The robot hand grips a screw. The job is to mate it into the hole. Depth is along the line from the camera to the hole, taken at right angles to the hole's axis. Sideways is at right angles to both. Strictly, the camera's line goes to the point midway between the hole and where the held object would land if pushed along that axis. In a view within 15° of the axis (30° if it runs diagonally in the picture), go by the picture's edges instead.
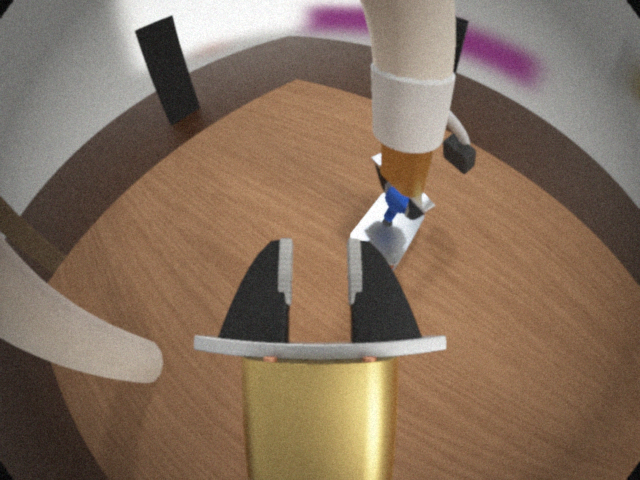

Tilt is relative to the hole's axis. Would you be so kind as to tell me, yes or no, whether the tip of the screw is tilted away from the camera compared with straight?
No
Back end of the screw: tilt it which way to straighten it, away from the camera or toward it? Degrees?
Toward the camera, 7.7°
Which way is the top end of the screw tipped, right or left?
It's tipped right.
